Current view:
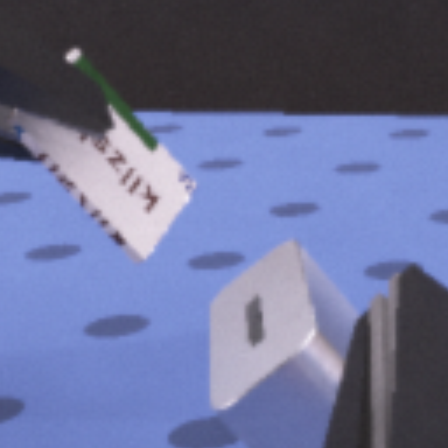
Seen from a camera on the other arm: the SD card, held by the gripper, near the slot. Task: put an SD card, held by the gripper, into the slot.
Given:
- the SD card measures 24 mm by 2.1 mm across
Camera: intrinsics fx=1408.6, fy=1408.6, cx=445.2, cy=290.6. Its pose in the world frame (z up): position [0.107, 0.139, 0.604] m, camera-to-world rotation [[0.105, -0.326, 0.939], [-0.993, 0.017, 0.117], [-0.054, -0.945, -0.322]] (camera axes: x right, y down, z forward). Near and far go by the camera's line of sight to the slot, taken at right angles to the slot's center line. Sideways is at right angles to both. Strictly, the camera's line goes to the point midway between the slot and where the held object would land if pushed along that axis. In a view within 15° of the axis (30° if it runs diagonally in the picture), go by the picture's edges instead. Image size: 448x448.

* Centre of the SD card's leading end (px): (168, 224)
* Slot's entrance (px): (254, 320)
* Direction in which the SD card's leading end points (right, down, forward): [0.59, 0.72, 0.36]
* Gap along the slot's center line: 23.4 mm
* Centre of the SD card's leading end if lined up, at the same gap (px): (168, 223)
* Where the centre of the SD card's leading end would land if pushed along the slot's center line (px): (254, 321)
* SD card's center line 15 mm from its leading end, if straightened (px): (111, 159)
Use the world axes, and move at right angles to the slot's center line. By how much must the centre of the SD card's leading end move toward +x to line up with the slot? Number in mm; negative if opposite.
0.5
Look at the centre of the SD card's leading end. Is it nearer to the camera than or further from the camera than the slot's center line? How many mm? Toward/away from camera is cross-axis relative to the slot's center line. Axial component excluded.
Can't tell exactly from this view: somewhere between 7.0 mm nearer and 4.0 mm further. I'd look again from closer, or from another side.
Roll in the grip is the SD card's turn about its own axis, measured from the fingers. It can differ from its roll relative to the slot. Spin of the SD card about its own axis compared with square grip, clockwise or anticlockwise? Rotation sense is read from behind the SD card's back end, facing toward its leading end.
Clockwise
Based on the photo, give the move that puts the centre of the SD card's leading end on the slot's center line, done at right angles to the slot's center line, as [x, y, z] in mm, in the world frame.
[0.5, 0.1, 0.0]
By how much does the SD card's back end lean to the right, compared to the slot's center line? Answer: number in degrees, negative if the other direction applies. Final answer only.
-1
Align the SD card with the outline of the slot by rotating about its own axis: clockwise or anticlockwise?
Anticlockwise
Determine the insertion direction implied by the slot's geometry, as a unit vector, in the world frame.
[0.15, -0.53, -0.83]
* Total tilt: 1°
